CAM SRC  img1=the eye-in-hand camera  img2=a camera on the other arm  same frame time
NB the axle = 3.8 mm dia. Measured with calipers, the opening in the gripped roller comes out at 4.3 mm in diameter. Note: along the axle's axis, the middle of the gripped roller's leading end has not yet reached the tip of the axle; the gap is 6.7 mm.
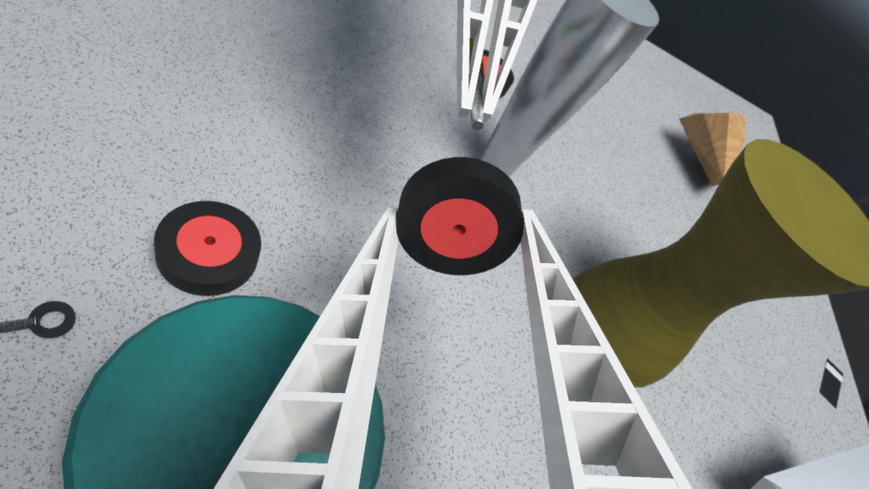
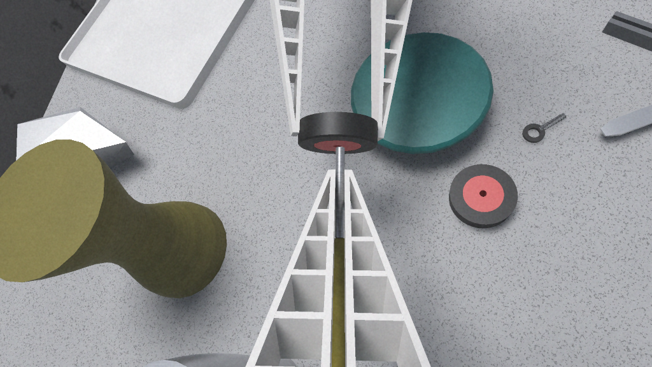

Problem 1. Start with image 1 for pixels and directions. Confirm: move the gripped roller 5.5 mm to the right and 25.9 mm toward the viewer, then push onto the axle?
Yes. It's already straight, so go ahead.

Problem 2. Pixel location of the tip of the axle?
[477, 125]

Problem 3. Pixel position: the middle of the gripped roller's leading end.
[459, 208]

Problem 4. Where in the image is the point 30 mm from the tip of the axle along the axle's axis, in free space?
[479, 182]

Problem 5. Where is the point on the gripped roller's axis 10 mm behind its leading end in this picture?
[459, 227]

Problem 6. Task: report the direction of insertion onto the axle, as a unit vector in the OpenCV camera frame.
[0.05, -0.66, 0.75]

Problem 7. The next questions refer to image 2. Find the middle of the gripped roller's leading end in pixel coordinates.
[337, 146]

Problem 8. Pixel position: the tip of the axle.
[340, 147]

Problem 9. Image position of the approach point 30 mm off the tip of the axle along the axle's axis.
[340, 79]

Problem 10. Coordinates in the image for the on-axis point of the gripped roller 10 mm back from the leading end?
[337, 126]

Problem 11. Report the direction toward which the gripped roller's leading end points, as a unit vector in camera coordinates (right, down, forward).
[-0.02, 0.99, -0.13]

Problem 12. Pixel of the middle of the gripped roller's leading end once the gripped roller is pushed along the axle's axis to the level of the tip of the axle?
[337, 159]

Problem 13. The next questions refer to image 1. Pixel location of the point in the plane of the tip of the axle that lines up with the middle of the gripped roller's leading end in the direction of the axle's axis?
[460, 196]
